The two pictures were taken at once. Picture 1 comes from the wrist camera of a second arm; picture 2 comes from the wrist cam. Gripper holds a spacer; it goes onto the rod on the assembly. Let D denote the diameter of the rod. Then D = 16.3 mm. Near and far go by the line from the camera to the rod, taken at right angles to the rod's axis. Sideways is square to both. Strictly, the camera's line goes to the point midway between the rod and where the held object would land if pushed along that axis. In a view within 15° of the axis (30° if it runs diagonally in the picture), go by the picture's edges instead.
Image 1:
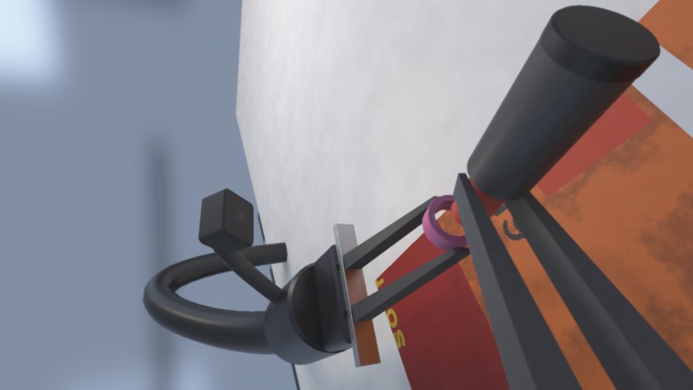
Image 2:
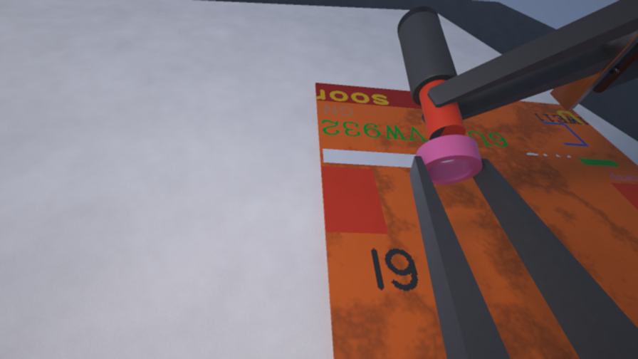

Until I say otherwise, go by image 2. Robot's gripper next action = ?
Swing the spacer's back end 2.6 degrees right, pivoting on its leading end. Move the spacer 2 mm right and 3 mm away from the camera. Then slide it straight on.
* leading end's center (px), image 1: (454, 217)
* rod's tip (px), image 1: (469, 213)
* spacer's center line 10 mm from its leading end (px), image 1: (447, 226)
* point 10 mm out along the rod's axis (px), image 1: (461, 223)
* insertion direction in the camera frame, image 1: [0.07, -0.55, -0.83]
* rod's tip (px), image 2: (447, 135)
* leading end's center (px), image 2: (445, 151)
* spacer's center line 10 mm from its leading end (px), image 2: (449, 170)
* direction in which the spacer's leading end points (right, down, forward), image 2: [0.04, -0.88, 0.47]
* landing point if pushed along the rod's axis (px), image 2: (440, 133)
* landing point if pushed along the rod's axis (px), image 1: (462, 206)
